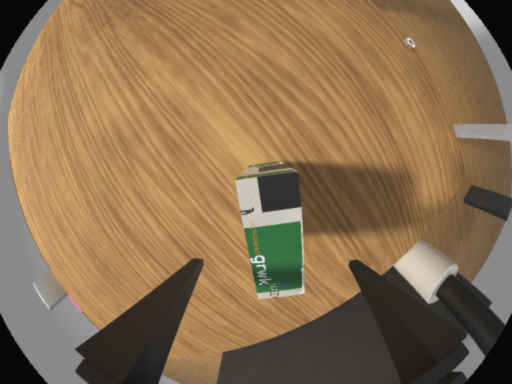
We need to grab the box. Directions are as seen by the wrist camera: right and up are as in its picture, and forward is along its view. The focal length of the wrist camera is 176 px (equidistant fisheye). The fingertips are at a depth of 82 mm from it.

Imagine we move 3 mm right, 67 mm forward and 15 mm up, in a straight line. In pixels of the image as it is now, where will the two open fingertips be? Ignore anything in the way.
[227, 215] and [315, 218]

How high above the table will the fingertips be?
1 mm

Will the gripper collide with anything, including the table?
Yes.

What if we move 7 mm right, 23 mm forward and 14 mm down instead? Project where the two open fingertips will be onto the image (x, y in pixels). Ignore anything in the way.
[225, 269] and [339, 268]

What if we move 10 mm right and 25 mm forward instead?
[228, 248] and [343, 248]

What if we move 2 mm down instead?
[204, 264] and [348, 265]

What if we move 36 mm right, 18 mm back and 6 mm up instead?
[278, 267] and [416, 252]
